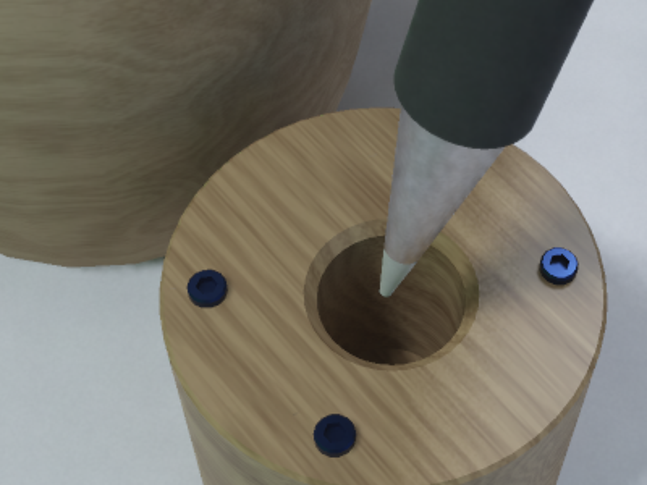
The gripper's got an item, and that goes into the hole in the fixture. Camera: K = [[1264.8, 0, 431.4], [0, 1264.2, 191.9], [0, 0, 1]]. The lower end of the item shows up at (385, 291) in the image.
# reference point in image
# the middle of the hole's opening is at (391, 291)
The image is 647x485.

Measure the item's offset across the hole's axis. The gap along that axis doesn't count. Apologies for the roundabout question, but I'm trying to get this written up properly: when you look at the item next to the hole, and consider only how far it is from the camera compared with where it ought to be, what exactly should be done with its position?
Move it farther from the camera
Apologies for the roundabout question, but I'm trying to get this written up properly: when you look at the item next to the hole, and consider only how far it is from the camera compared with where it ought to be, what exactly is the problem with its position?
It's too close to the camera
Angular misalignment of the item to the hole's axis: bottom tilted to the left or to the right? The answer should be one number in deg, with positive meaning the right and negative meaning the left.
-12
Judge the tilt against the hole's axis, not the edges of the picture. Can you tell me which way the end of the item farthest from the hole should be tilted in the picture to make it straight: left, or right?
Left
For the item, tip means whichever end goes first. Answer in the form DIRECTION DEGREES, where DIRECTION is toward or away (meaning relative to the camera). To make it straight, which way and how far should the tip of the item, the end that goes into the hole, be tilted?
away 6
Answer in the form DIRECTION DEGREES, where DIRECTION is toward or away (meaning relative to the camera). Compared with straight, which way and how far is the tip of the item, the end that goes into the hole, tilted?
toward 6
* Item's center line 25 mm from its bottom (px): (429, 184)
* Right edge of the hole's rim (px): (466, 294)
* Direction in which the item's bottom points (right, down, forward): [-0.26, 0.63, 0.74]
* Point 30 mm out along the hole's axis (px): (395, 182)
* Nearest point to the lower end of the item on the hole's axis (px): (393, 249)
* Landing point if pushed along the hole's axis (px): (384, 332)
